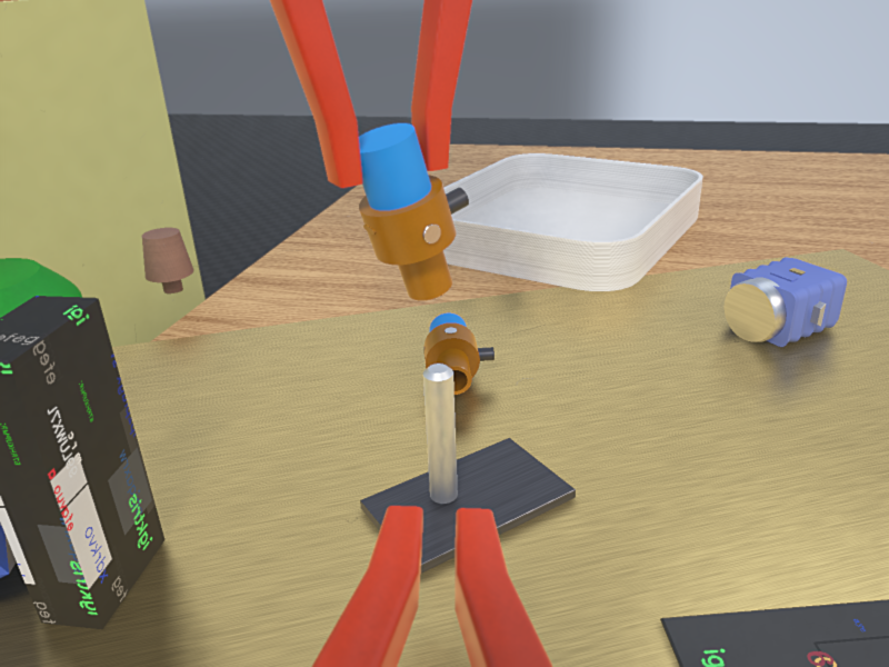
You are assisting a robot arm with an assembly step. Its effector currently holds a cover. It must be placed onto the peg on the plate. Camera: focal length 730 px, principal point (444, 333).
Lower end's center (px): (430, 287)
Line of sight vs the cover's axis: 60.2°
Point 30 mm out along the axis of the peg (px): (434, 285)
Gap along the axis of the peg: 28.2 mm
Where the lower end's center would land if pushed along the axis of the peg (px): (434, 365)
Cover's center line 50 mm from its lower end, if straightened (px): (422, 127)
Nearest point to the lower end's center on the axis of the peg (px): (434, 290)

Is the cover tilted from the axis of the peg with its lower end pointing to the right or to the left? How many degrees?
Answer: Right, 13.0°

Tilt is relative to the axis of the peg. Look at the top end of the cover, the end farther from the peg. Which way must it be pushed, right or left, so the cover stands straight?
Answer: Right

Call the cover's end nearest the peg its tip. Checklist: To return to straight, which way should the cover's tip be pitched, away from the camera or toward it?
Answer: The tip should be pitched 7.4° toward the camera.

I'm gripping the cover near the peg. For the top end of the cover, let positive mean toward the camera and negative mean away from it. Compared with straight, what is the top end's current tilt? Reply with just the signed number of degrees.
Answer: 7.4

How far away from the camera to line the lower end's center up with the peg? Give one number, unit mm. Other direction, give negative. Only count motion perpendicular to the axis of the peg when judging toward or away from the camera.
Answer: -2.2
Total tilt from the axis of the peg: 15.0°
